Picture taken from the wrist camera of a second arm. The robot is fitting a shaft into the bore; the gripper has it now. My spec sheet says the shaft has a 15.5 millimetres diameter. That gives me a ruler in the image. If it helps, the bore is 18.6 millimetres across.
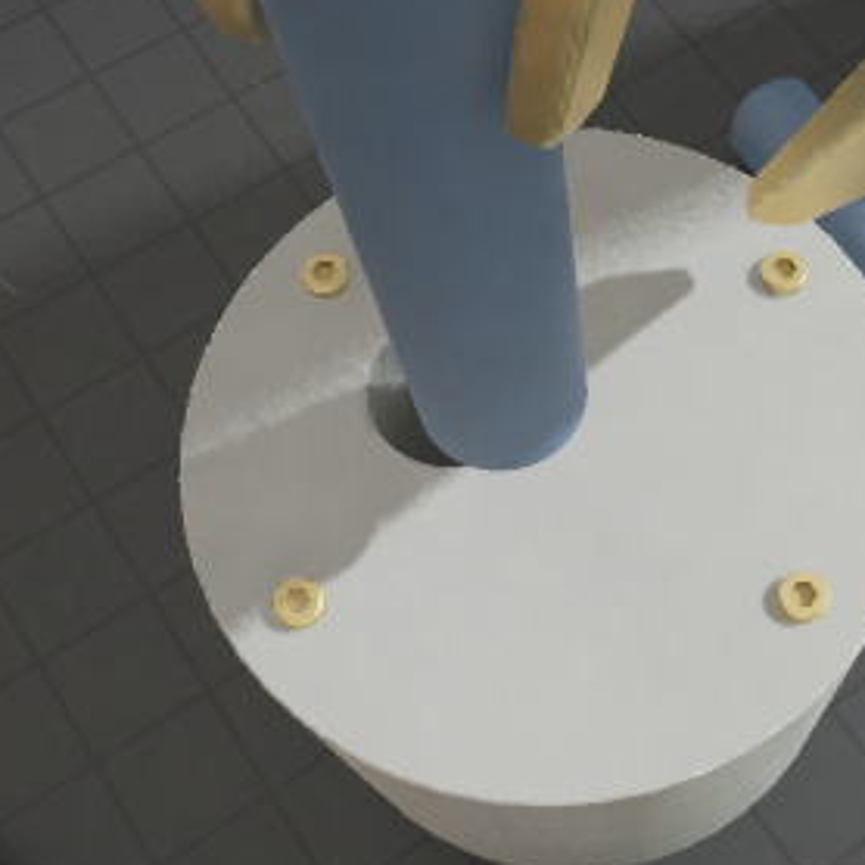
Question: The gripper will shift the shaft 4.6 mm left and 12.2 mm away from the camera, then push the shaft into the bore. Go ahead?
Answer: Yes. It's already straight, so go ahead.
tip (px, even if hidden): [504, 403]
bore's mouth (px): [452, 384]
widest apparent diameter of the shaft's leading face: 125 px
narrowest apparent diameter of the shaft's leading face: 110 px
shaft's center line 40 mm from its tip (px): [437, 120]
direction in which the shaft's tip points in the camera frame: [-0.01, 0.36, 0.93]
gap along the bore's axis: 17.1 mm
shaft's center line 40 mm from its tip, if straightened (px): [445, 122]
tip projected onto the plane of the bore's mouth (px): [520, 475]
